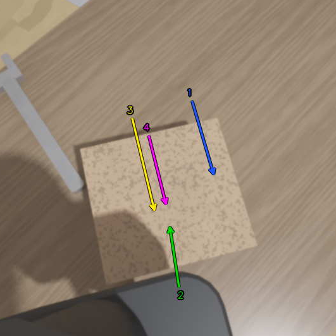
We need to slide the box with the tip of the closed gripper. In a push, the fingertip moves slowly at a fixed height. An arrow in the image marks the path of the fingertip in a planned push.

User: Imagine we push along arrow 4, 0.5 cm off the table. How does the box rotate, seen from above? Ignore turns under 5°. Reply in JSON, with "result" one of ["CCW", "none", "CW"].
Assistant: {"result": "none"}
